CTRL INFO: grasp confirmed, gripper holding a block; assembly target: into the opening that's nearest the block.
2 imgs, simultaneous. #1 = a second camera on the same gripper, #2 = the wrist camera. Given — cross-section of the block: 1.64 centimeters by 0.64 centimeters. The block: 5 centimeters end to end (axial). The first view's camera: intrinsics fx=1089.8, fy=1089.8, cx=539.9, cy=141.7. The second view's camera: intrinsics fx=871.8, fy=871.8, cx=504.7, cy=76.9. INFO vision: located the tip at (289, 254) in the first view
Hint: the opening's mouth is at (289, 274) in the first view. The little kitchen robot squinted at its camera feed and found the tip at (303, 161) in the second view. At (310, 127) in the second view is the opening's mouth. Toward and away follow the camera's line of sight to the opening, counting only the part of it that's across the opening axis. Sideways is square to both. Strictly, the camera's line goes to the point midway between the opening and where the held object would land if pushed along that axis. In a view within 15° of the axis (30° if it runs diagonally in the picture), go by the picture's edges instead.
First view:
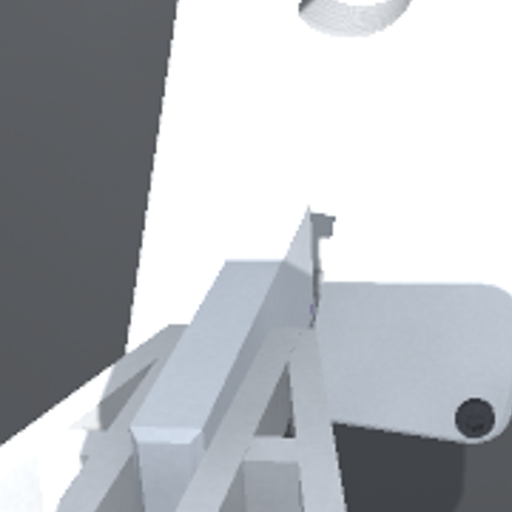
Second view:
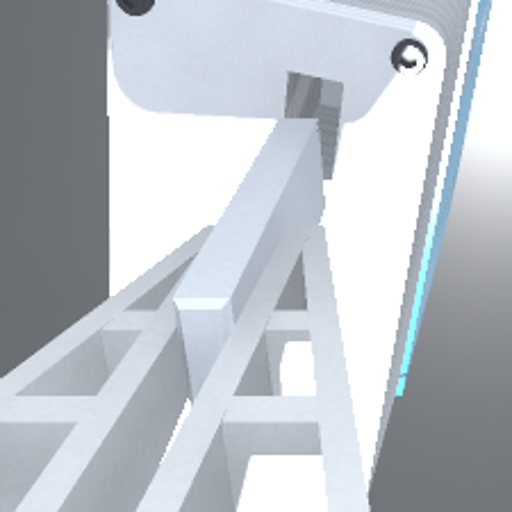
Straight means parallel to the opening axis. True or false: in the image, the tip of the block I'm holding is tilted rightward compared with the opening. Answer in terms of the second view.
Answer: False

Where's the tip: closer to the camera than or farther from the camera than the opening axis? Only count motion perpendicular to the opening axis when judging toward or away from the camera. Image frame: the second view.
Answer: farther

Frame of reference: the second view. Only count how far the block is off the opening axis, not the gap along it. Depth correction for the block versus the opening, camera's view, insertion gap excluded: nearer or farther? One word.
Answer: nearer

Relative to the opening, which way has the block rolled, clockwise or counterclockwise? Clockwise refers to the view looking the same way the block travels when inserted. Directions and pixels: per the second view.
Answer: counterclockwise

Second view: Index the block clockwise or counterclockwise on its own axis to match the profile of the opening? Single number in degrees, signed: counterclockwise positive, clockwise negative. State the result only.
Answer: -11.3

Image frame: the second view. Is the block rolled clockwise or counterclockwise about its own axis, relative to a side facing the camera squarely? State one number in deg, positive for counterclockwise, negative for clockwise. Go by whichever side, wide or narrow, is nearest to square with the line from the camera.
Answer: 26.9

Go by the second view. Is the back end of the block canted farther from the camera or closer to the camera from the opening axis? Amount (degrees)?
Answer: 6.4° closer

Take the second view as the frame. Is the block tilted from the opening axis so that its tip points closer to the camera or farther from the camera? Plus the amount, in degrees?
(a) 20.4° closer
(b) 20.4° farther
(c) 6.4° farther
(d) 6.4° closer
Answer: c
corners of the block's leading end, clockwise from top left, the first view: (269, 203), (304, 205), (308, 303), (274, 302)
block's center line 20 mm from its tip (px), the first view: (252, 334)
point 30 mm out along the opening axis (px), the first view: (255, 386)
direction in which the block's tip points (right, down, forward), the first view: [0.00, -0.36, 0.93]
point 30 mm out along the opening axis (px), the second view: (246, 234)
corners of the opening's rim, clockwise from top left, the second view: (288, 70), (344, 82), (331, 181), (279, 169)
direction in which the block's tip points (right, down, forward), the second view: [0.00, -0.36, 0.93]
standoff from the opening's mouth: 4 mm
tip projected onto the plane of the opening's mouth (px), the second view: (310, 150)
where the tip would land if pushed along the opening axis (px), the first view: (292, 244)

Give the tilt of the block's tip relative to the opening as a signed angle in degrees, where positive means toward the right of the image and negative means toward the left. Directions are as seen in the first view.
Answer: +3.8°
